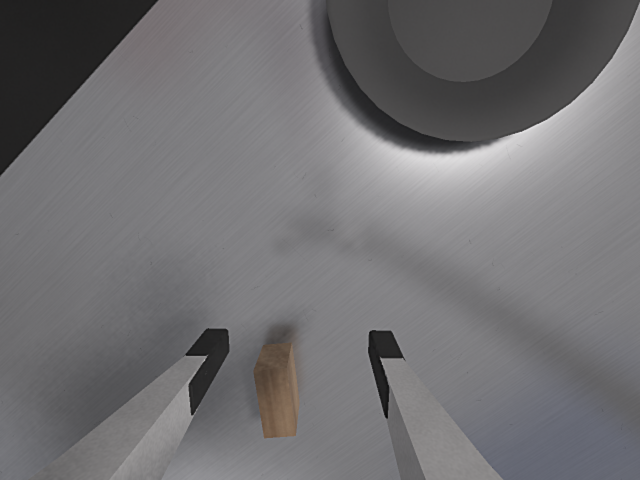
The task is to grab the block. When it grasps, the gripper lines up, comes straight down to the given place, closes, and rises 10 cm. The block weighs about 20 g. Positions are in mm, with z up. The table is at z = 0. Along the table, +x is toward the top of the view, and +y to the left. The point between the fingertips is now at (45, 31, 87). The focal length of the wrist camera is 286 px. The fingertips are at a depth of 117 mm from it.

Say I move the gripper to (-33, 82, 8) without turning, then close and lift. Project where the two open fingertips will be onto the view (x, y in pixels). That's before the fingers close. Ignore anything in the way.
(202, 379) and (279, 380)

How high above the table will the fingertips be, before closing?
8 mm

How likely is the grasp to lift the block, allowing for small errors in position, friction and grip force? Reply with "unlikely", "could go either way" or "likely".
unlikely
